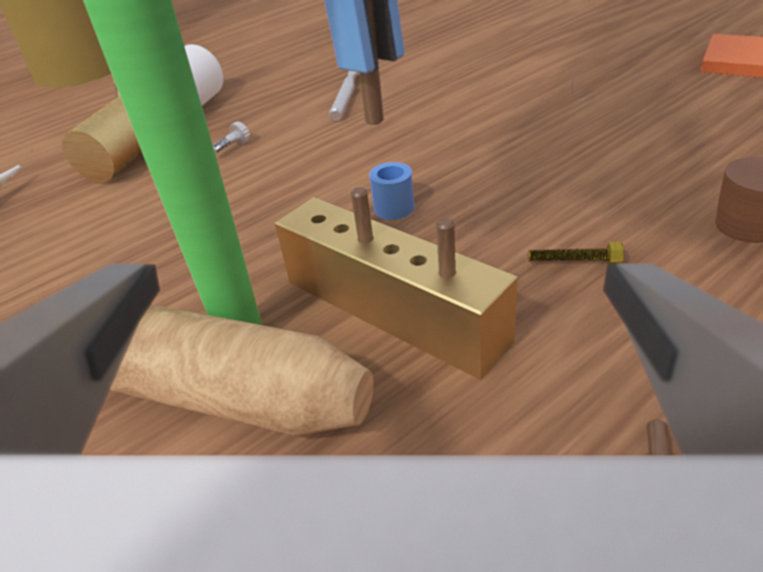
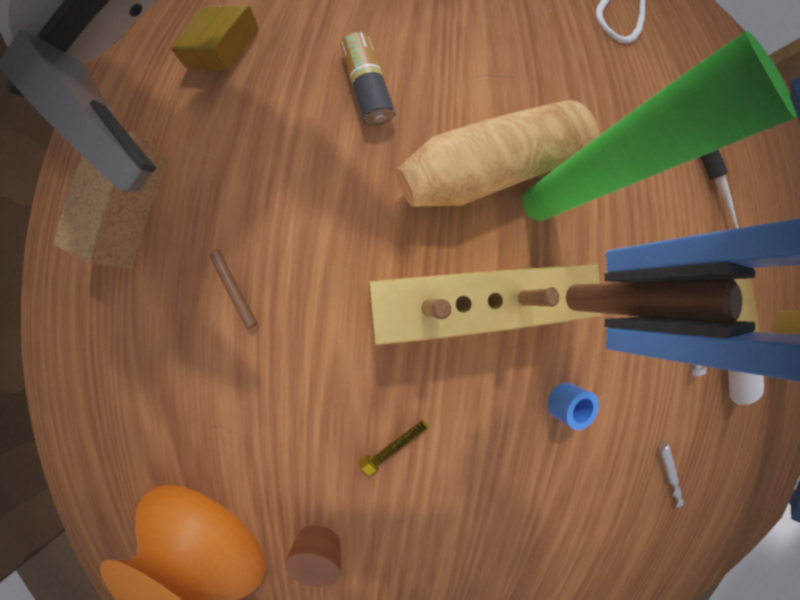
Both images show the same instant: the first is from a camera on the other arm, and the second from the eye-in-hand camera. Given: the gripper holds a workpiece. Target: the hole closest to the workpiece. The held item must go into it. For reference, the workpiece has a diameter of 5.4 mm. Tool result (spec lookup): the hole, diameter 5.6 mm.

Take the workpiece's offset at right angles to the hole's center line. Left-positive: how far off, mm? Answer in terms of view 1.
0.6 mm
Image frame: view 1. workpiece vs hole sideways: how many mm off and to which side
0.6 mm, left
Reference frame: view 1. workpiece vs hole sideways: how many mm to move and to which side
0.6 mm, right
